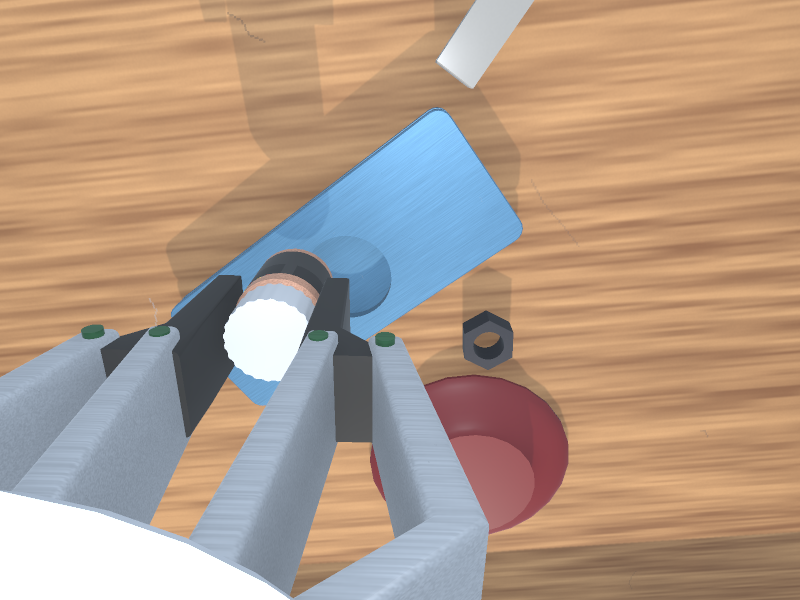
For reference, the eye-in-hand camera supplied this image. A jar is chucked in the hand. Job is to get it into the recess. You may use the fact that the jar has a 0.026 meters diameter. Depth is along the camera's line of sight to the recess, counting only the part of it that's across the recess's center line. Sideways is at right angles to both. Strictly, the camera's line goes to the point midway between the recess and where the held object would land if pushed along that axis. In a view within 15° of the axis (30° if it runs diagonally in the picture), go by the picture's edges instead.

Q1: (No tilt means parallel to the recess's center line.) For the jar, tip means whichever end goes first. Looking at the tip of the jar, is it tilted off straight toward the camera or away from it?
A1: Away
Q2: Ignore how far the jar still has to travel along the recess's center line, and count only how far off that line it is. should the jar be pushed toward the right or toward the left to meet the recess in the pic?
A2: toward the right
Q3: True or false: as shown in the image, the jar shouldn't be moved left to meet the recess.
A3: True
